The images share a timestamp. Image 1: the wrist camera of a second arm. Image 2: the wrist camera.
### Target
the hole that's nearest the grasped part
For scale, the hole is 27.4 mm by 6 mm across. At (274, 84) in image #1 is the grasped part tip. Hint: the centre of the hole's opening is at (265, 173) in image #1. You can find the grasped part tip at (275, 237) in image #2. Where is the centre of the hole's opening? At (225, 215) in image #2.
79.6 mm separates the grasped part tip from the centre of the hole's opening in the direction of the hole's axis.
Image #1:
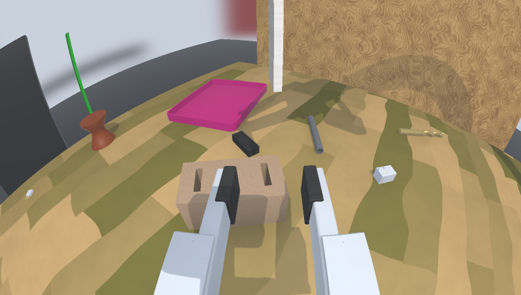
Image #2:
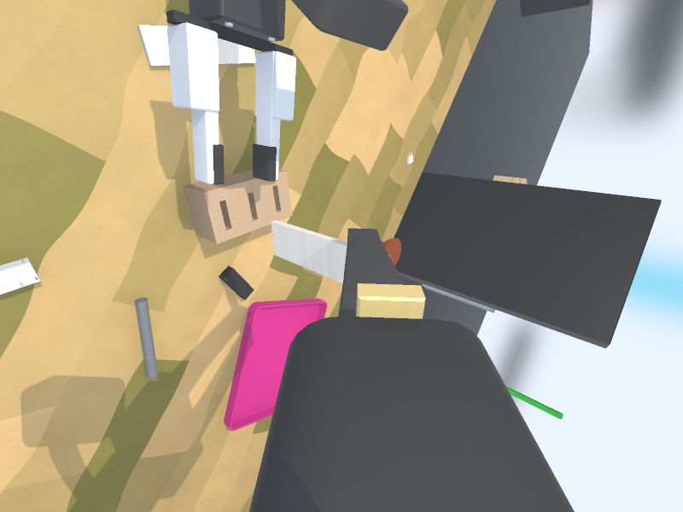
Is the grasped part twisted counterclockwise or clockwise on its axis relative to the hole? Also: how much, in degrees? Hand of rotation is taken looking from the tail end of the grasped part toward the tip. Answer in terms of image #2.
Clockwise, 3.7°
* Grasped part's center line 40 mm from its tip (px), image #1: (275, 21)
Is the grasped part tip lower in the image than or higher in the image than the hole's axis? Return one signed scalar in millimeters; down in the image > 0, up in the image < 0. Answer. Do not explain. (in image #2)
3.2
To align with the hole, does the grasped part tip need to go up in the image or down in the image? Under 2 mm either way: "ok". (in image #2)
Up
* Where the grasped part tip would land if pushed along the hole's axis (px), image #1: (271, 172)
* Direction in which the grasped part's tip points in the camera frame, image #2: [-0.74, -0.27, 0.61]
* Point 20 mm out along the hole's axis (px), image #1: (266, 155)
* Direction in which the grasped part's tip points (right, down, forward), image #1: [0.02, 0.79, 0.62]
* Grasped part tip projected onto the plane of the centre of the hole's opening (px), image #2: (220, 217)
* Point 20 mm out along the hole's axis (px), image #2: (237, 219)
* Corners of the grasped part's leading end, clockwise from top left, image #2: (270, 221), (276, 219), (279, 252), (274, 254)
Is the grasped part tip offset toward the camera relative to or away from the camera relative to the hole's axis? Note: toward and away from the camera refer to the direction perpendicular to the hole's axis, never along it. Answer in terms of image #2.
Toward
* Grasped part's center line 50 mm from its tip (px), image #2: (323, 255)
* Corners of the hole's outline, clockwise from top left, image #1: (260, 163), (266, 162), (271, 185), (264, 185)
